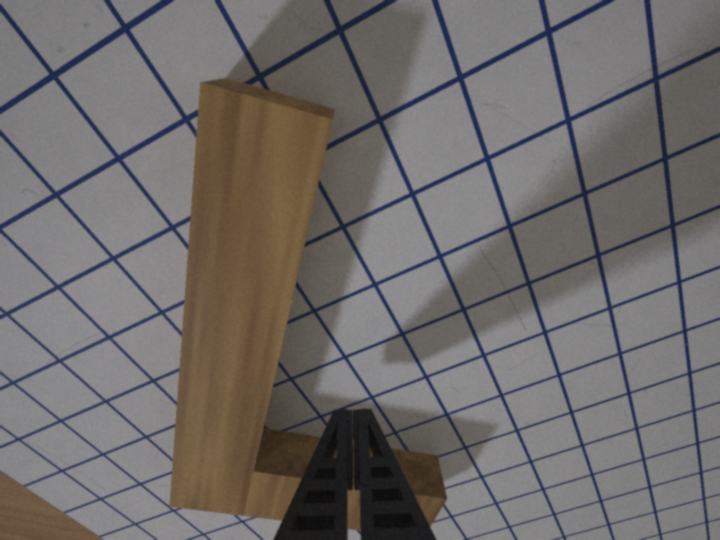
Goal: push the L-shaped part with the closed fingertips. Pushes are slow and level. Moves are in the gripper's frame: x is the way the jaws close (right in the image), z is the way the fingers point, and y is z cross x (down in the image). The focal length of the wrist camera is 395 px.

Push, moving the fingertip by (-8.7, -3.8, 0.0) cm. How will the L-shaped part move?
It slides, and turns counterclockwise by about 15° (seen from above).
